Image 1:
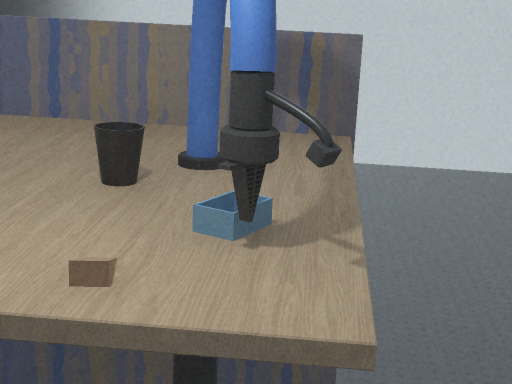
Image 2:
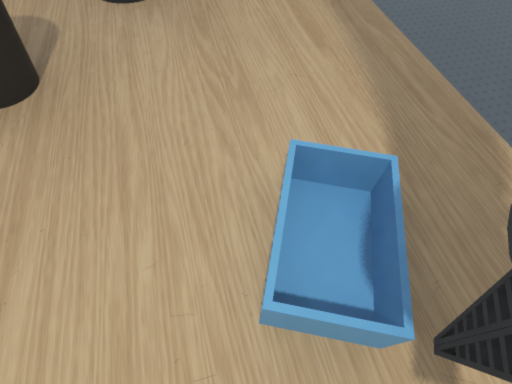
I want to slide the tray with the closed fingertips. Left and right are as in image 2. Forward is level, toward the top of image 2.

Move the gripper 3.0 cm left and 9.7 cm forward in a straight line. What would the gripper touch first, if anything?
The tray
